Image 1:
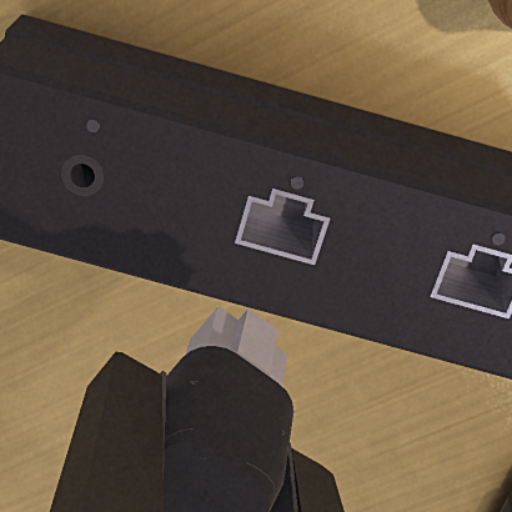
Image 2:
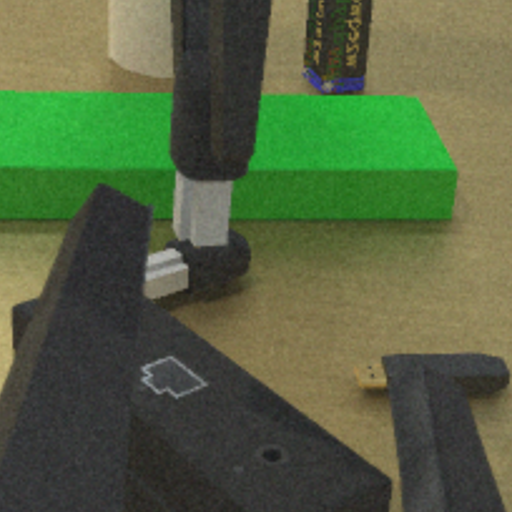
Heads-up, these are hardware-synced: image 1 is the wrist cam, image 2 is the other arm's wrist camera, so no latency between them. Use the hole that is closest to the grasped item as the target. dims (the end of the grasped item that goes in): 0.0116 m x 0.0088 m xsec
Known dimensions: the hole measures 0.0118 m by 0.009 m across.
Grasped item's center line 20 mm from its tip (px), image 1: x=220, y=424
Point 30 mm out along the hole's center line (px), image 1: x=273, y=312
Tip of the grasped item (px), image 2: x=202, y=232
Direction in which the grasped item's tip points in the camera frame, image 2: [-0.10, 0.86, 0.50]
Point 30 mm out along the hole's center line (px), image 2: x=176, y=254
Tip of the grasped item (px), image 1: x=238, y=346
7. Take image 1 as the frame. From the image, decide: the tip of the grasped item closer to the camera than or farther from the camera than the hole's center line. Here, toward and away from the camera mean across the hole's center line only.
Farther
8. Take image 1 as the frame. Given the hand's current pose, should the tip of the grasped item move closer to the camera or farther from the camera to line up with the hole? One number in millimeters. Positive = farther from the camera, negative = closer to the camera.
-3.0
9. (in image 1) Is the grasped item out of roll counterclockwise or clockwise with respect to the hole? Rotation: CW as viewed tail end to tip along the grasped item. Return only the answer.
Clockwise
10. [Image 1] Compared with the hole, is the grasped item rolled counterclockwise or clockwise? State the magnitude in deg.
21 deg clockwise
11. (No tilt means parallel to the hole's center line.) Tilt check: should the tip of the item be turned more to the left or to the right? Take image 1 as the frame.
left
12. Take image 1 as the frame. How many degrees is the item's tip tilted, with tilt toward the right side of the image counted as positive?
2°
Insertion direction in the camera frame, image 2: [-0.05, 0.87, 0.49]
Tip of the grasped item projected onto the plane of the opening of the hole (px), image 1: x=254, y=245
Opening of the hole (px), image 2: x=173, y=376
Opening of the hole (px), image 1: x=282, y=230
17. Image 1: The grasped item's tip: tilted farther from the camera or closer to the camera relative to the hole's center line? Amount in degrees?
1 deg closer
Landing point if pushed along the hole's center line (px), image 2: x=197, y=378
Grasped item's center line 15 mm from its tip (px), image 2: x=208, y=164
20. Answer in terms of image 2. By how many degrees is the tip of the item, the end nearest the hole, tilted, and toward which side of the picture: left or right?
3° to the left
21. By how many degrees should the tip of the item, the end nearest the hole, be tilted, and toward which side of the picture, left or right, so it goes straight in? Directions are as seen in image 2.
3° to the right
